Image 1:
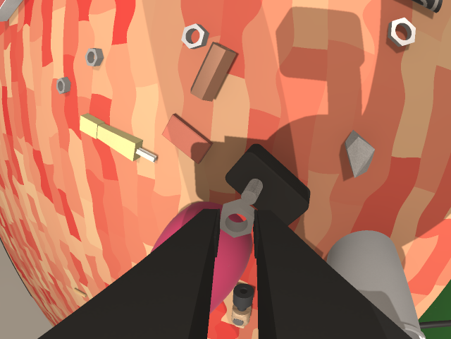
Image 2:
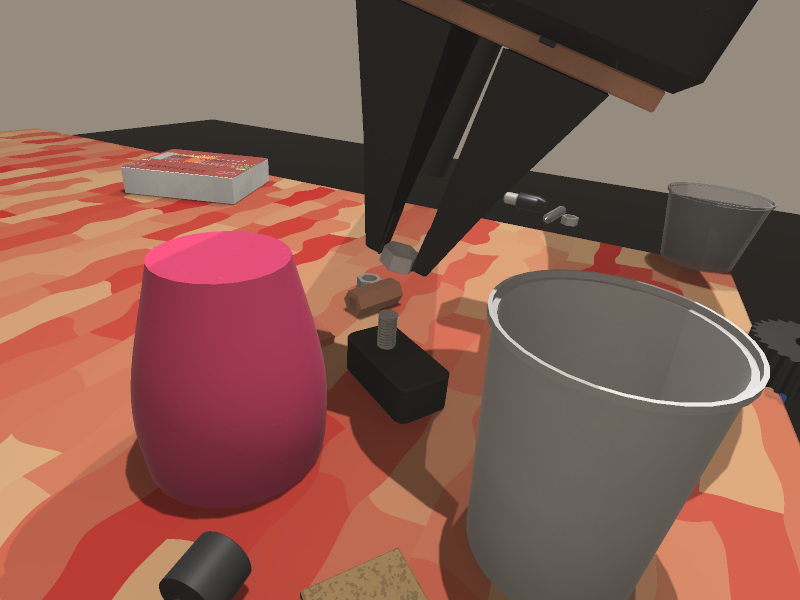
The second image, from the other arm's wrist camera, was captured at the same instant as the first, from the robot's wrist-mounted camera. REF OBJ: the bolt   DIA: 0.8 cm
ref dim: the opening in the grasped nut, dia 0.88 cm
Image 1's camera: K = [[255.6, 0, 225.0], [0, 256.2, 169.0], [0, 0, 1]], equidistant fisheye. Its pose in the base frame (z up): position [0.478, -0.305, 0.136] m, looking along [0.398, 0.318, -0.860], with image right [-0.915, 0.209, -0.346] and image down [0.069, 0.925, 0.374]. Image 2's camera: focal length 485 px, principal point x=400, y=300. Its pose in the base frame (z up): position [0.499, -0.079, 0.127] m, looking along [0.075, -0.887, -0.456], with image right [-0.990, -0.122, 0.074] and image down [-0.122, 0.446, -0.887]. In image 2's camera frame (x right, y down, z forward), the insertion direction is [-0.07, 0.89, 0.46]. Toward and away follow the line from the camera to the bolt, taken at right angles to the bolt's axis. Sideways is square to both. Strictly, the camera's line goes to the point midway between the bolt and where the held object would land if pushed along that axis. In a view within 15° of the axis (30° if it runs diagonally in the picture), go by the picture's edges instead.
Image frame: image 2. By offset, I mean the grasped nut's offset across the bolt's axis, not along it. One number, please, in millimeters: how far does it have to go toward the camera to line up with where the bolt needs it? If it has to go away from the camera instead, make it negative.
+3.2 mm

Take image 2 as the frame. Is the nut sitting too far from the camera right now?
Yes

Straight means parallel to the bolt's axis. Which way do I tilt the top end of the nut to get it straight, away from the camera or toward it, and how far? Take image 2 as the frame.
Away from the camera, 4 degrees

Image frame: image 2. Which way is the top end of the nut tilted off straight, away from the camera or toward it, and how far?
Toward the camera, 4 degrees

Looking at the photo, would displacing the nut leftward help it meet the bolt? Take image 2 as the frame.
Yes

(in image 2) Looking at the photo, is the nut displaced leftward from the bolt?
No

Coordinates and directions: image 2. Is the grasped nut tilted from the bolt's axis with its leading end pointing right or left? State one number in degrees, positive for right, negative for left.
-13
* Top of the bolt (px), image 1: x=248, y=198
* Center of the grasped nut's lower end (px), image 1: x=237, y=213
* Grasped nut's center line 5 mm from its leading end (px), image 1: x=236, y=220
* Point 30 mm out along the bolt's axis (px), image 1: x=227, y=234
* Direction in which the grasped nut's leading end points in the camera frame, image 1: [0.12, -0.39, 0.91]
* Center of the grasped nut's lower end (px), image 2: x=397, y=265
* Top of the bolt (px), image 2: x=388, y=313
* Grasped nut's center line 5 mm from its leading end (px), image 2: x=401, y=254
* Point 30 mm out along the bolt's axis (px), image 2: x=393, y=243
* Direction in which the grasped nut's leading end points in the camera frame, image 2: [-0.29, 0.82, 0.50]
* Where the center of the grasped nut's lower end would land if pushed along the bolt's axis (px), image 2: x=393, y=310
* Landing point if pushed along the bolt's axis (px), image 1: x=250, y=191

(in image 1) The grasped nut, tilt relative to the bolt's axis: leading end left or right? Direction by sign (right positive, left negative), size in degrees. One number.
-12

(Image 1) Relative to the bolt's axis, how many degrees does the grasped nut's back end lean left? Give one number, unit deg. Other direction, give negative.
-12

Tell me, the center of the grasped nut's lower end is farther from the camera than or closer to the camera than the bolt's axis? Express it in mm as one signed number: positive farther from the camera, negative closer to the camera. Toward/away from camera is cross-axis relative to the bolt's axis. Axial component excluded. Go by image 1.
-3.7

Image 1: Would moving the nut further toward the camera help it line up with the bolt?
No
